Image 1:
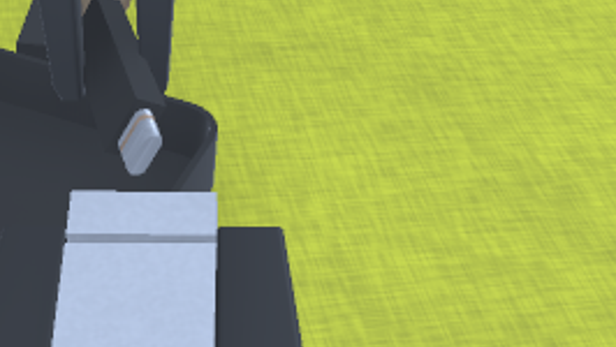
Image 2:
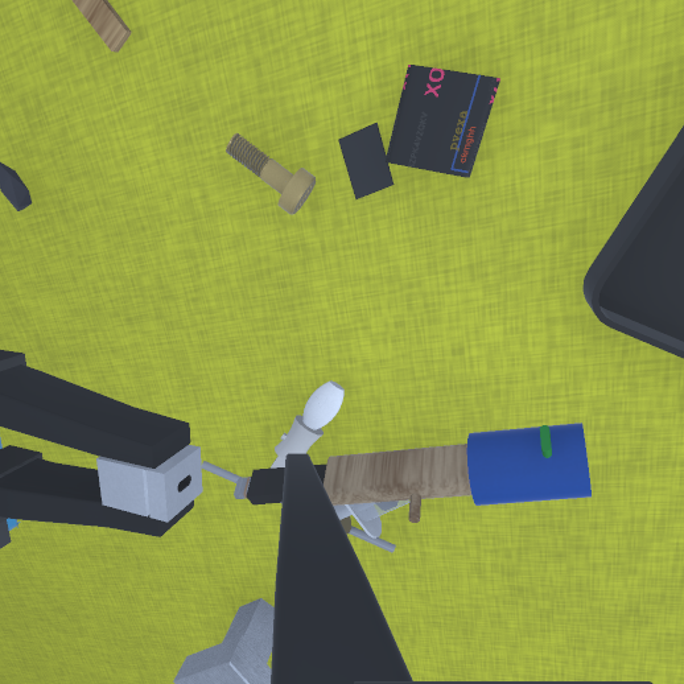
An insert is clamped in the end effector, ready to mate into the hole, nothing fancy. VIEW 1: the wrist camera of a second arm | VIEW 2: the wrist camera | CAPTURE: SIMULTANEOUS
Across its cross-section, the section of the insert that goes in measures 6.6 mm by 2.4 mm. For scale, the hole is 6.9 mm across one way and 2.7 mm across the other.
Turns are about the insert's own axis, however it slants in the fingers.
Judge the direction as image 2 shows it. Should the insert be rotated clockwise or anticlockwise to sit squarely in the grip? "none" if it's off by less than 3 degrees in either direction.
Clockwise
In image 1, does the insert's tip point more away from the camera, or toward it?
Toward
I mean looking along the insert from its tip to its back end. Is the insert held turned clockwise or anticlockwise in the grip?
Clockwise
